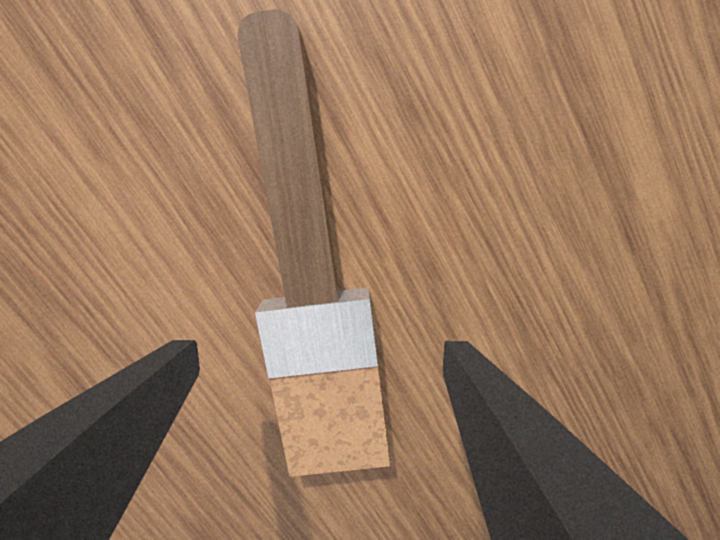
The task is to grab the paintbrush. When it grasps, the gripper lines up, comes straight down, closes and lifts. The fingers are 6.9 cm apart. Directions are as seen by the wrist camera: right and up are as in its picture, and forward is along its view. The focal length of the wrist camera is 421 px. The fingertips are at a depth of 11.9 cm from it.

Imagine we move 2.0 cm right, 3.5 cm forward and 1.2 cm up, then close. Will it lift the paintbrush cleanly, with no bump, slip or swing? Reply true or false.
false
